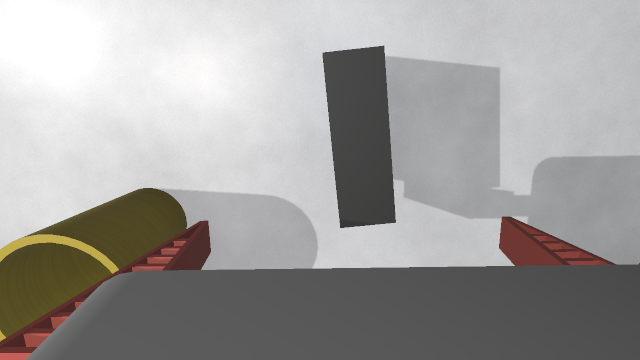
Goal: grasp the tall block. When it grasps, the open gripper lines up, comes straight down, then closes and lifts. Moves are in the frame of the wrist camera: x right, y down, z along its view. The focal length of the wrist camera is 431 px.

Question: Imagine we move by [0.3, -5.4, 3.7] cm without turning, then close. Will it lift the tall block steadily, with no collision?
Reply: Yes

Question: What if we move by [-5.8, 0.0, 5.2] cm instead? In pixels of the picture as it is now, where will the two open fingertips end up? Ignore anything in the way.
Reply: [113, 221] and [329, 218]

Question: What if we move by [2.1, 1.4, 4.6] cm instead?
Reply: [280, 254] and [503, 251]

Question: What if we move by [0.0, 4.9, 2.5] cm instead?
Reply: [225, 347] and [474, 344]

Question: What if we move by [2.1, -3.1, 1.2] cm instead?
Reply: [273, 150] and [543, 145]

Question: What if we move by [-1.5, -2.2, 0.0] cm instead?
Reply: [167, 172] and [457, 167]

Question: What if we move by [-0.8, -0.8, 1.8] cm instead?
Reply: [201, 210] and [460, 206]

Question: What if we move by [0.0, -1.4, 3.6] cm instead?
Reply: [231, 193] and [465, 189]

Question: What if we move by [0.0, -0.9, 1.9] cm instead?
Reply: [221, 207] and [480, 203]
